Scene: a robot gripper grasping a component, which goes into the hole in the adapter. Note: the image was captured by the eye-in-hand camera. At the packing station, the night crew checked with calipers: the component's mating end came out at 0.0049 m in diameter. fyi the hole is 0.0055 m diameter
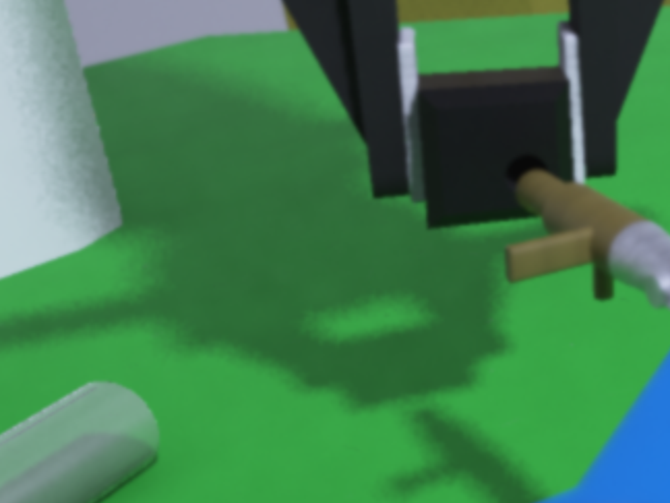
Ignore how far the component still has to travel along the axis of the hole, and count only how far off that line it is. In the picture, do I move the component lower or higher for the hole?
Move it lower in the picture.
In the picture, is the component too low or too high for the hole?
It's too high in the picture.
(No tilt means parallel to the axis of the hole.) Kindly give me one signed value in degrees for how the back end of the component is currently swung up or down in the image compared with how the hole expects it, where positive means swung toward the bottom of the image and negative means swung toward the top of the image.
+5°
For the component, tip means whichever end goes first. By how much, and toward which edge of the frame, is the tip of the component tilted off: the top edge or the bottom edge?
5° toward the top edge
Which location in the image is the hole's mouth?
[527, 174]
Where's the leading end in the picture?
[534, 189]
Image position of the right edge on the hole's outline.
[548, 172]
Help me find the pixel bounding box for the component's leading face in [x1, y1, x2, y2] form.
[515, 170, 552, 208]
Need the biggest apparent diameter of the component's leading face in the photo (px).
41 px
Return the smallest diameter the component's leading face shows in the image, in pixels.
35 px
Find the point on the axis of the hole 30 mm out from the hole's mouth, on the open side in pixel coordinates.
[548, 237]
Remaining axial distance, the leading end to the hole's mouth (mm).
Can't tell exactly from nearly end-on: about 0 to 15 mm. A side view would help.
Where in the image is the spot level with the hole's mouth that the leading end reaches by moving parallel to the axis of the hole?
[526, 166]
